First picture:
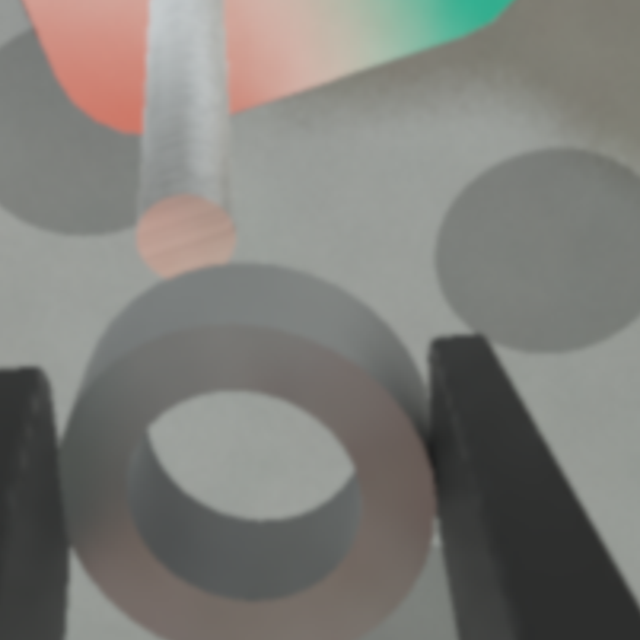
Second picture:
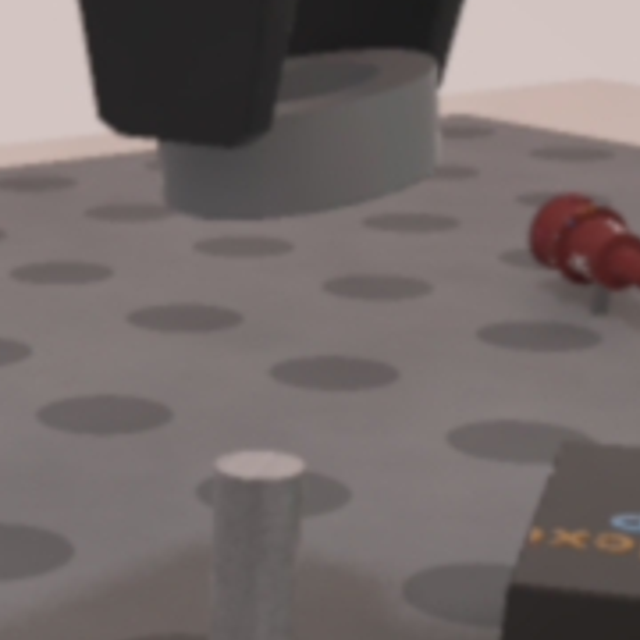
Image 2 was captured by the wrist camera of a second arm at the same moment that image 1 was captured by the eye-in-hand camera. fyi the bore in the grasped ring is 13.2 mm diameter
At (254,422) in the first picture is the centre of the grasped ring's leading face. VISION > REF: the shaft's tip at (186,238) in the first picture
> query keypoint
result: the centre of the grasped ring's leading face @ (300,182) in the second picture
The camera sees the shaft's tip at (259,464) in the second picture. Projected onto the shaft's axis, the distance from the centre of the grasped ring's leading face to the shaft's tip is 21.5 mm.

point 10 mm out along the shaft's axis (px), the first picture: (185,319)
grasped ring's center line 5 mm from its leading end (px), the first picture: (246,473)
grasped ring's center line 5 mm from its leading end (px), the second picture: (294,115)
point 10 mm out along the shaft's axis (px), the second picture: (266,342)
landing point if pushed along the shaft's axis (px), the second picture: (284,451)
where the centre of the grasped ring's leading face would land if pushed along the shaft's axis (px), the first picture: (243,229)
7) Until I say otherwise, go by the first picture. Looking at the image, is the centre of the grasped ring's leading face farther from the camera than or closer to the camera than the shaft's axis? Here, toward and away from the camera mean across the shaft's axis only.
closer
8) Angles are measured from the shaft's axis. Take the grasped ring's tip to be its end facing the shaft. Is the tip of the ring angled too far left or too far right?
Too far right
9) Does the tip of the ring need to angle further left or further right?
Further left
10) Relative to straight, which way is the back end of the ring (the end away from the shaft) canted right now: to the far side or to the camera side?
Camera side
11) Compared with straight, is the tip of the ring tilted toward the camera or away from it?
The tip is tilted 5° away from the camera.
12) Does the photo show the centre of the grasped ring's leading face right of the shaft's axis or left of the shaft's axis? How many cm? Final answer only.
0.4 cm right
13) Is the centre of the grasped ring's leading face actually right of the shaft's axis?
yes
